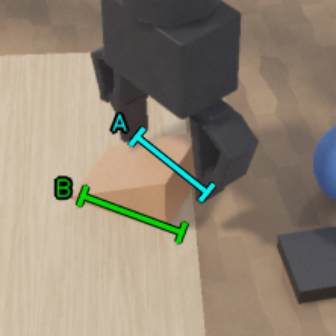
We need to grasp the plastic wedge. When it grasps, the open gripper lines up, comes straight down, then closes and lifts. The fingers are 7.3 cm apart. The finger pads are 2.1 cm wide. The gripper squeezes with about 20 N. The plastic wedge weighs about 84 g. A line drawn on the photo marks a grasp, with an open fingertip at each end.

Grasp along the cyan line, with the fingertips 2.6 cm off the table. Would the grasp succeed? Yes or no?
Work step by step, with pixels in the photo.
Open fingertips: [137, 136] and [206, 192]
Way in: clear.
The fingers overlap it by 1.7 cm from their tips.
They meet a corner or a slope.
That's too steep for friction to hold.
Answer: No
